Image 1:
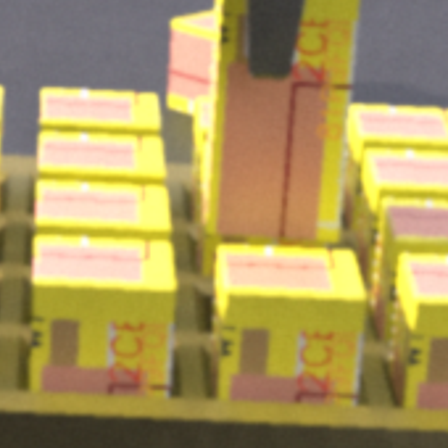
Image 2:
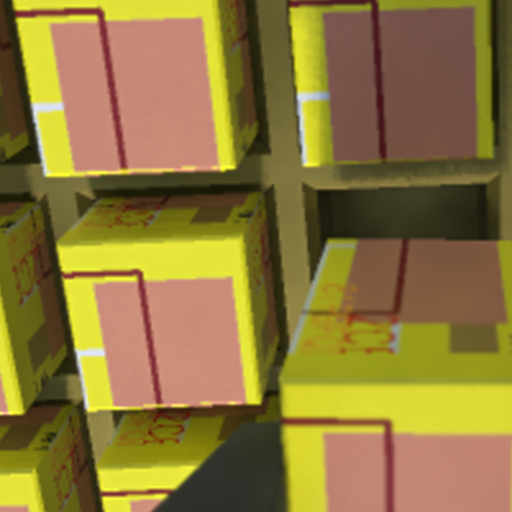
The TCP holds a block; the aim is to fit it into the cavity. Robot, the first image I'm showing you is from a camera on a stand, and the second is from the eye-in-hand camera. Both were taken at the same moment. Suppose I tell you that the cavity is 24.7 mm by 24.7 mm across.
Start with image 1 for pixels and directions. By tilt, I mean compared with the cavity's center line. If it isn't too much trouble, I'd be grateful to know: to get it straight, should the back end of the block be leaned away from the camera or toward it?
Toward
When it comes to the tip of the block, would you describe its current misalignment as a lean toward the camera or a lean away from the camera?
Toward
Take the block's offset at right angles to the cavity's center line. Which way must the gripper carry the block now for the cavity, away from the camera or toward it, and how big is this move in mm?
Away from the camera, 2.0 mm.
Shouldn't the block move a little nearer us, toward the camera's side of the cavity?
No
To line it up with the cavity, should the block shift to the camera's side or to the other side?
the other side
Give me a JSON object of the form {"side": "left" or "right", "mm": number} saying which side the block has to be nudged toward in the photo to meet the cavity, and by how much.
{"side": "right", "mm": 1.6}
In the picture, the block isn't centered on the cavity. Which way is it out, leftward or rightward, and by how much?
Leftward, 1.6 mm
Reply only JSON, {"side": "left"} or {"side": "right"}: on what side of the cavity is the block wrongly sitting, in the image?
{"side": "left"}
